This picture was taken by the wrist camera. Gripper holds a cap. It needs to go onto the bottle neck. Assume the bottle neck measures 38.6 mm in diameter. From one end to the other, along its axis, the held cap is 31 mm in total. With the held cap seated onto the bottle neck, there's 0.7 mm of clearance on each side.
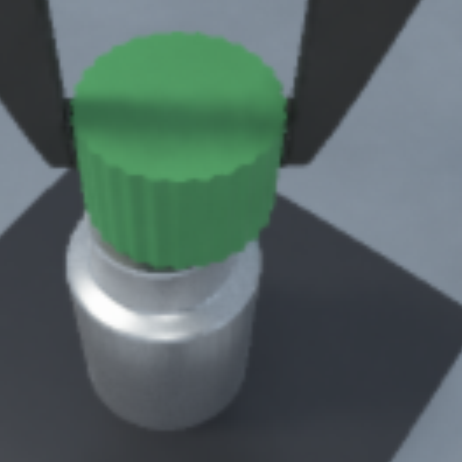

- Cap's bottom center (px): (179, 190)
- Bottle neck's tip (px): (161, 211)
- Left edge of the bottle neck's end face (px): (87, 213)
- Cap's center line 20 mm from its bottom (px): (179, 134)
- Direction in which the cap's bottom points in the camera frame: [0.01, 0.43, 0.90]
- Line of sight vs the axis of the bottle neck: 37°
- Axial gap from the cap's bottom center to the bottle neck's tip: 7.9 mm
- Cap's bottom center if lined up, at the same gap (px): (160, 191)
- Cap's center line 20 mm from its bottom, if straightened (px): (179, 134)
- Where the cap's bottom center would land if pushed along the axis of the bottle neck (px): (179, 210)
